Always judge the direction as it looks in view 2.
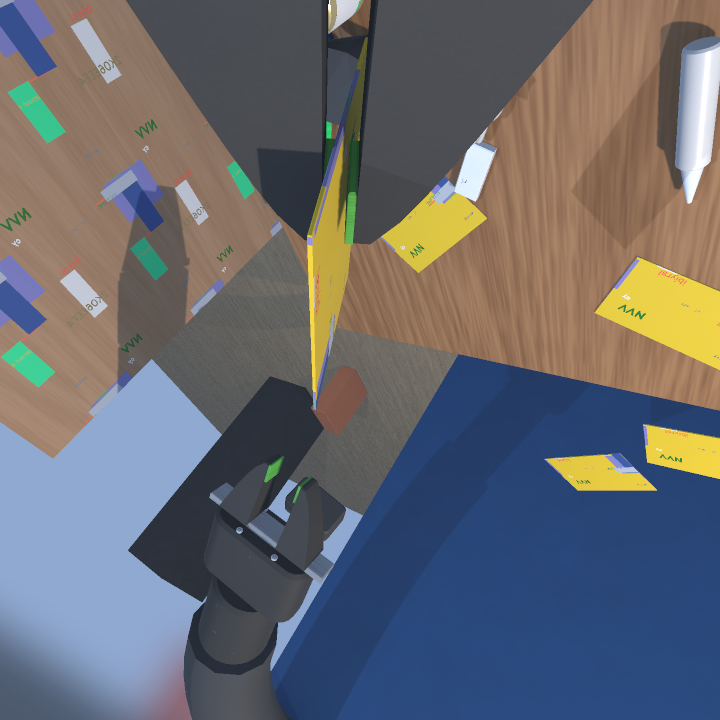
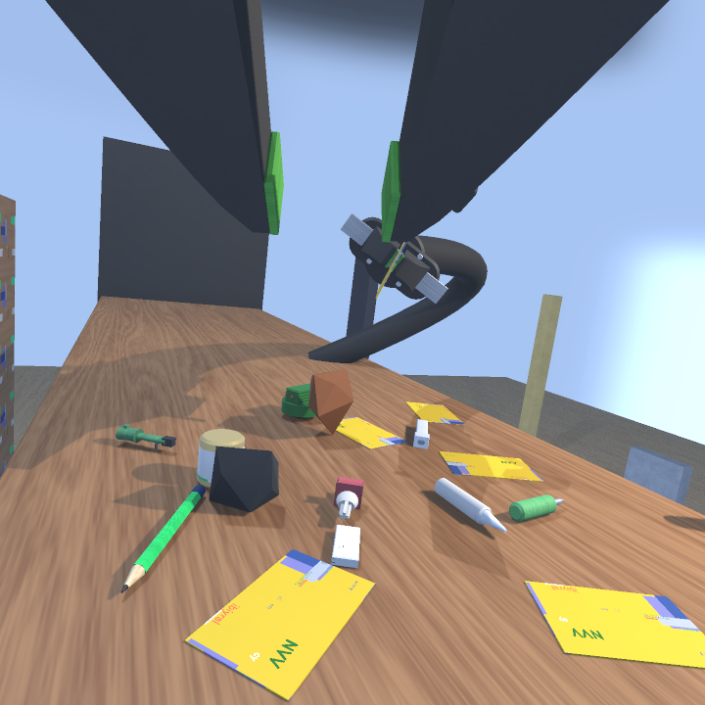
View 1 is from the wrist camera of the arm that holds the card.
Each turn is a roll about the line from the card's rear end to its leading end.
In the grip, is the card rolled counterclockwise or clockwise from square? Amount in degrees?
Counterclockwise, 9°
